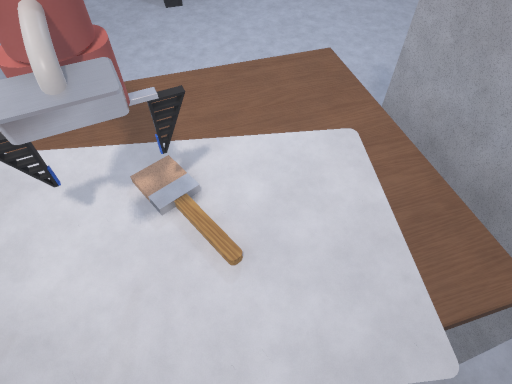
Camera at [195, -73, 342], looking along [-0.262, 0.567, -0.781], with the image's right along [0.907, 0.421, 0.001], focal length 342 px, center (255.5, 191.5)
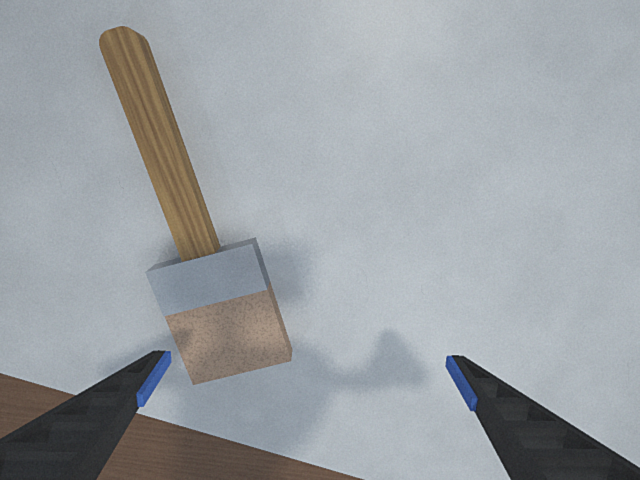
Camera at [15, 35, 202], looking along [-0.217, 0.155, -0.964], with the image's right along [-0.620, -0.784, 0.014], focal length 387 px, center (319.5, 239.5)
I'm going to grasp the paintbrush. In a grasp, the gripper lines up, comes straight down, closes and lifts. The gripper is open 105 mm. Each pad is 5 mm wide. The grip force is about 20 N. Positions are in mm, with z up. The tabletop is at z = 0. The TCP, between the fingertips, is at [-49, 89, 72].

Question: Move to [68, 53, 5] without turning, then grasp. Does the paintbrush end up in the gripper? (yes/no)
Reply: yes
